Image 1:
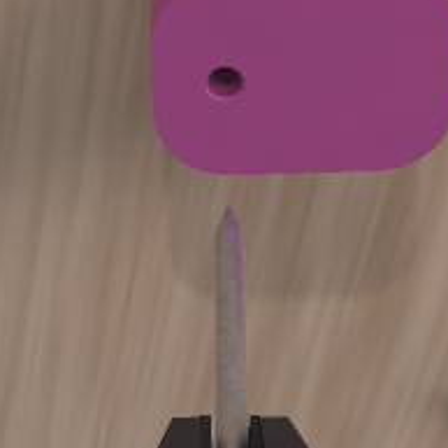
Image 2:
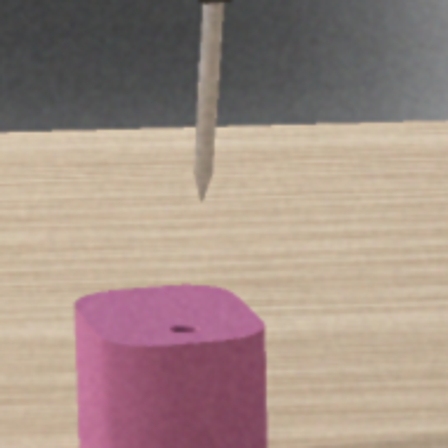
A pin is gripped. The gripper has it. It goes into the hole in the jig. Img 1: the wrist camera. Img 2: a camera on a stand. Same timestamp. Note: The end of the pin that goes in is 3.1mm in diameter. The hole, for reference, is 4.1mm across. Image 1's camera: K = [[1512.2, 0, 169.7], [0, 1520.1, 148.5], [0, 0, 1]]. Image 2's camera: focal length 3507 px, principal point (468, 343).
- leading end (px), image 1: (228, 208)
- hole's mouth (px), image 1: (224, 83)
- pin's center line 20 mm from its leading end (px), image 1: (230, 341)
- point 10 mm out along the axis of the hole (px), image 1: (226, 129)
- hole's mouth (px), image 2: (184, 328)
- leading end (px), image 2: (201, 201)
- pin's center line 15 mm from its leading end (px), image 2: (207, 107)
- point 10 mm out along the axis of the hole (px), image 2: (182, 267)
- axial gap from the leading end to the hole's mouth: 20.5 mm
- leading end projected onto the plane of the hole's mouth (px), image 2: (204, 327)
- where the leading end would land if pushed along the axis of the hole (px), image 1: (224, 107)
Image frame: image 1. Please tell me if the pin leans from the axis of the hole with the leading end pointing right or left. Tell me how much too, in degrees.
1 deg right
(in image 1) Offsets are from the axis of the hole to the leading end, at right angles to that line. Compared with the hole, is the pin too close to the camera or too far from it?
Too far
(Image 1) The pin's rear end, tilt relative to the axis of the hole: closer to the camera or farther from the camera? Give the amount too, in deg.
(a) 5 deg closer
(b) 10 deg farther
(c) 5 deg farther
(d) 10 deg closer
c
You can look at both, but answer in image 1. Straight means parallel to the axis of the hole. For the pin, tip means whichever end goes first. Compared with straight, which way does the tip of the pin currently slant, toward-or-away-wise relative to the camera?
Toward the camera
